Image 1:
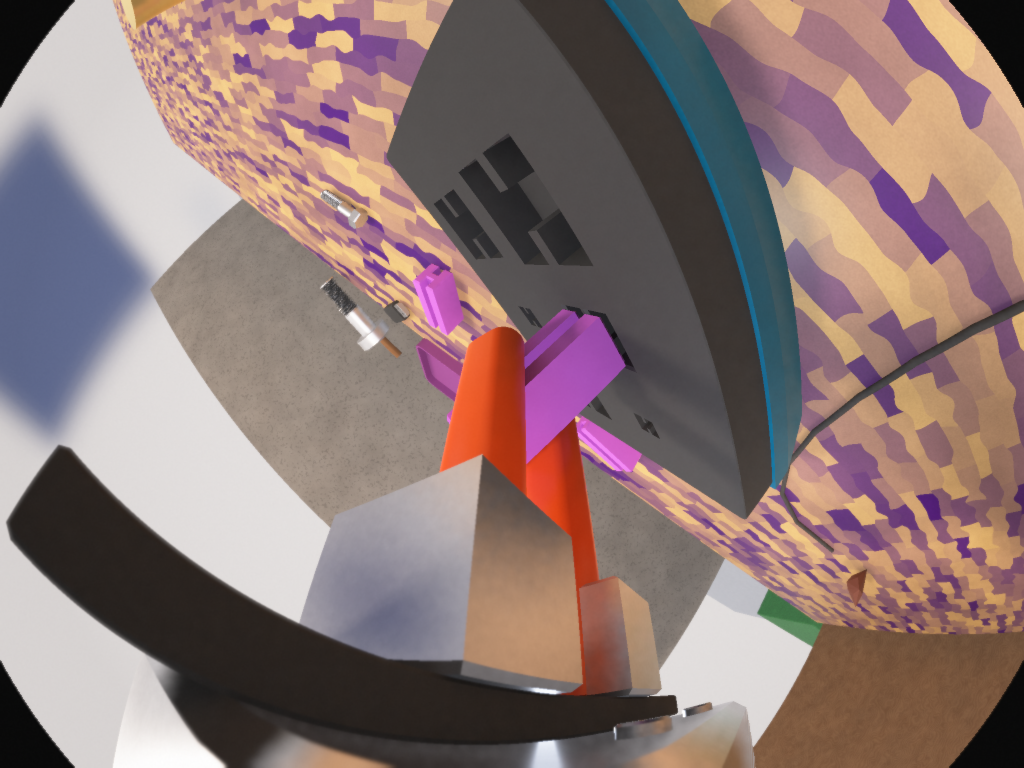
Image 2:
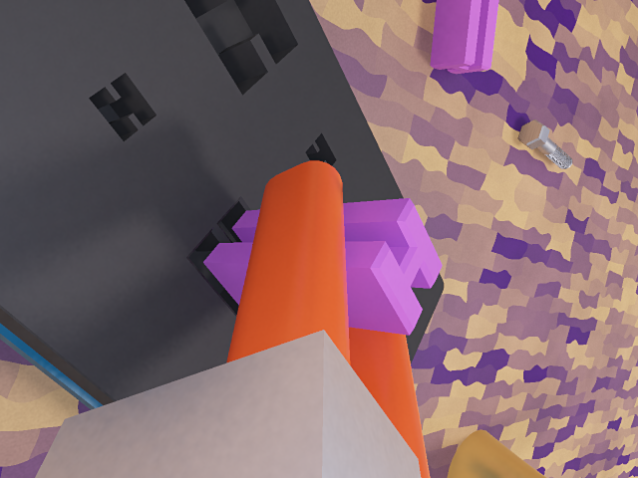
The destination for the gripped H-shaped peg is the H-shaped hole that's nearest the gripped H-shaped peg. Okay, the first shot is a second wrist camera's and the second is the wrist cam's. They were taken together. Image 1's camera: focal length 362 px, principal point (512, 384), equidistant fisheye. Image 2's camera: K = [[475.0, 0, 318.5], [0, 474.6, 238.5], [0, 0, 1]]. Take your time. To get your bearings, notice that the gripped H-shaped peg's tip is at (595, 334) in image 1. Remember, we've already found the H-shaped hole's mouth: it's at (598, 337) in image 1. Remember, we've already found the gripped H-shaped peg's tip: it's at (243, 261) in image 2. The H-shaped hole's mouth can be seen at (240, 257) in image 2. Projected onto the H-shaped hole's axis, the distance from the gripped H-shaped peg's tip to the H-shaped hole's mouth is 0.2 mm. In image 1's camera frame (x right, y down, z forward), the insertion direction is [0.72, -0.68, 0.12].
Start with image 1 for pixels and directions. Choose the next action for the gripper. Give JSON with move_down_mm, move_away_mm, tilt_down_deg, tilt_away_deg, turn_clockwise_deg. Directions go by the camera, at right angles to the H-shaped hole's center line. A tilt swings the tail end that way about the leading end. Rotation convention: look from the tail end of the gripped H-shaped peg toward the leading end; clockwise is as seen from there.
{"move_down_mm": 1.0, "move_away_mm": 0.7, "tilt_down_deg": 0, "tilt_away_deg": 0, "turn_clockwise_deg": 1}
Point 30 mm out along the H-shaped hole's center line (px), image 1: (523, 409)
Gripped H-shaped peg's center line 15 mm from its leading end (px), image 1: (559, 369)
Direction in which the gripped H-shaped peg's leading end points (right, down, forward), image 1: [0.73, -0.67, 0.12]
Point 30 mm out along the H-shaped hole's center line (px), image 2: (335, 258)
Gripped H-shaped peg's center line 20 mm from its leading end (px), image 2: (303, 263)
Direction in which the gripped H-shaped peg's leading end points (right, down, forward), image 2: [-0.76, 0.01, 0.66]
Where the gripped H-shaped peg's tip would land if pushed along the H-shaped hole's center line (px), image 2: (242, 261)
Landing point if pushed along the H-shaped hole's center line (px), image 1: (596, 334)

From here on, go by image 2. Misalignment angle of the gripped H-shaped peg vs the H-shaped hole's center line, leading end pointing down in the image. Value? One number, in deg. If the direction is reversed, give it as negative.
-0.3
